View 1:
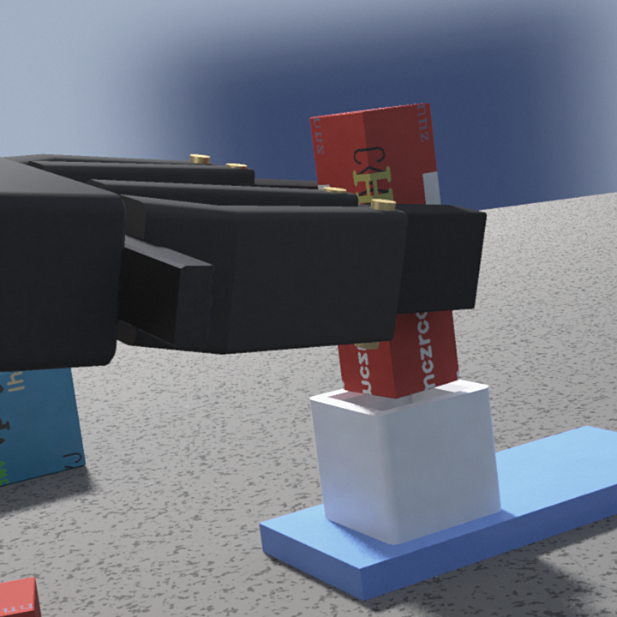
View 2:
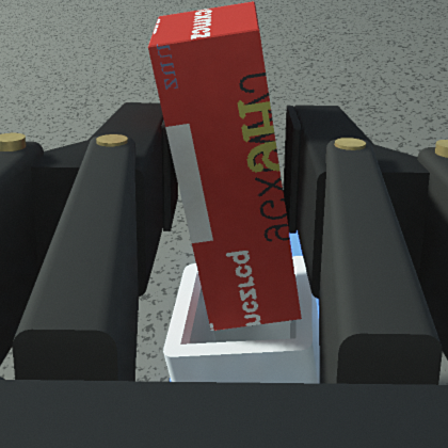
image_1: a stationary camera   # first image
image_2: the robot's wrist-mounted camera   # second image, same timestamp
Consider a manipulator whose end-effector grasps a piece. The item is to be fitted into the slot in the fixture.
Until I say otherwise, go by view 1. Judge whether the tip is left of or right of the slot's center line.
Right

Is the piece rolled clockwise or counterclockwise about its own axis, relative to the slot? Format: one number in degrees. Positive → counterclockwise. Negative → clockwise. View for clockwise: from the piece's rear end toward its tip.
6

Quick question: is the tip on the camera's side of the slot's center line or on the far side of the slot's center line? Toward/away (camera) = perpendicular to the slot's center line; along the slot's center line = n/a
Camera's side

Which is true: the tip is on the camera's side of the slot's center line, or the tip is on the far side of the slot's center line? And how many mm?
Camera's side, 3 mm
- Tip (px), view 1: (401, 385)
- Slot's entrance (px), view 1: (397, 392)
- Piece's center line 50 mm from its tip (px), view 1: (375, 162)
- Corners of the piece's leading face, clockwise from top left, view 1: (343, 390), (405, 372), (460, 380), (395, 399)
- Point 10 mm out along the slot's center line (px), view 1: (392, 349)
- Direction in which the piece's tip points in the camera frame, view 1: [0.12, 0.98, 0.15]
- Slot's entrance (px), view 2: (242, 302)
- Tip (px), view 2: (254, 296)
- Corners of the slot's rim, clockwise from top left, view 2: (201, 275), (290, 268), (289, 333), (187, 339)
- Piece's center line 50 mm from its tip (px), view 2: (215, 81)
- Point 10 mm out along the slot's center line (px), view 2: (234, 265)
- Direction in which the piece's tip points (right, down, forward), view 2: [0.15, 0.89, 0.42]
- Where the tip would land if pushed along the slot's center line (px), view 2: (256, 303)
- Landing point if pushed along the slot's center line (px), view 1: (402, 394)
